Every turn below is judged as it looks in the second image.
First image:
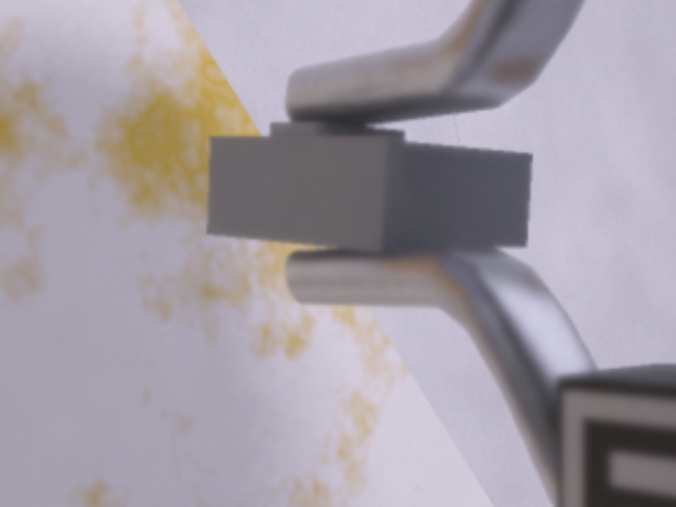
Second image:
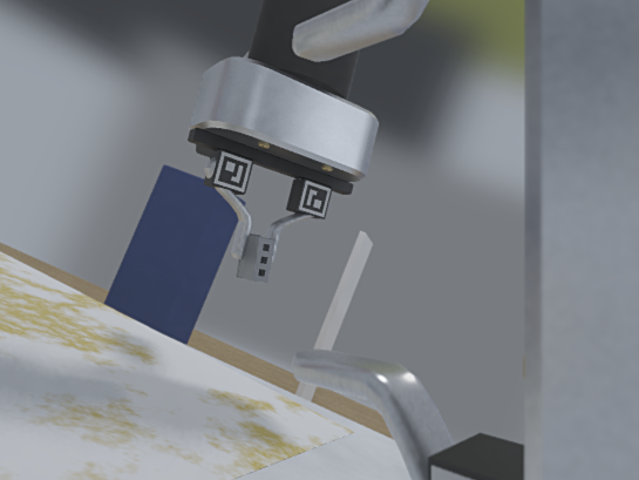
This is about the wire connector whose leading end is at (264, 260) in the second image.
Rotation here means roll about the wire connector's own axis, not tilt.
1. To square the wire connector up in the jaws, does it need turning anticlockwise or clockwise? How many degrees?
5° clockwise
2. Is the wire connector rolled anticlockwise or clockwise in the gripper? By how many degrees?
5° anticlockwise
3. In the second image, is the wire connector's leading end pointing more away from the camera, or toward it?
toward
